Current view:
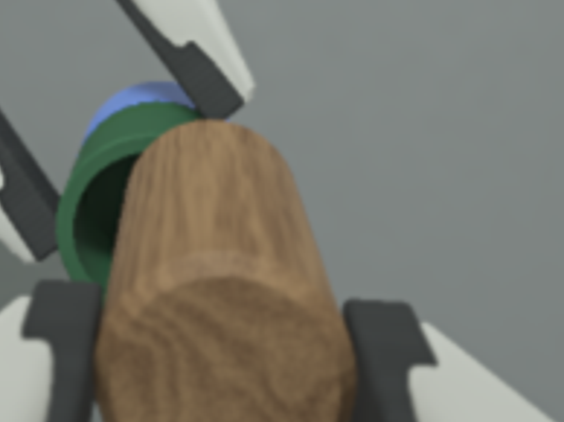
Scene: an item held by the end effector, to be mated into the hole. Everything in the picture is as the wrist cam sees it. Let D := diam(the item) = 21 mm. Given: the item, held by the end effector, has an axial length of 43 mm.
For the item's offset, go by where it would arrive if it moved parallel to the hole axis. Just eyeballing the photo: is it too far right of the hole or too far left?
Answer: It's too far right.

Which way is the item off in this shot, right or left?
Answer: It's off to the right.

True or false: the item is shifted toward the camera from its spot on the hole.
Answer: True
